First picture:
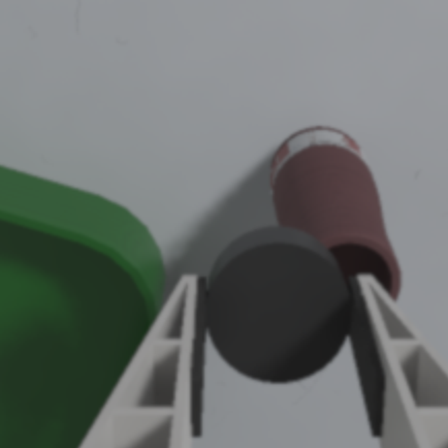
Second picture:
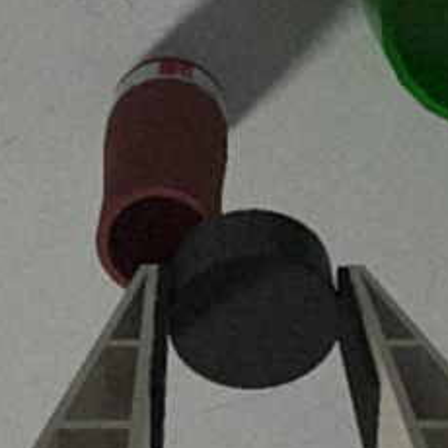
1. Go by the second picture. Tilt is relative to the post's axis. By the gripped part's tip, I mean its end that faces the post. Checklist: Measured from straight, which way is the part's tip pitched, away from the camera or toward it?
The tip is pitched 10° toward the camera.
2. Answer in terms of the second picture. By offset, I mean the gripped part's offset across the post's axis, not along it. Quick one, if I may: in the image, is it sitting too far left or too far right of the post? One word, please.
right
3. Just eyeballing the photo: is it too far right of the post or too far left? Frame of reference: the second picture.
It's too far right.
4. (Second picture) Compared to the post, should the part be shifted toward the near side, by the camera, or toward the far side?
Toward the near side, 2.3 mm.
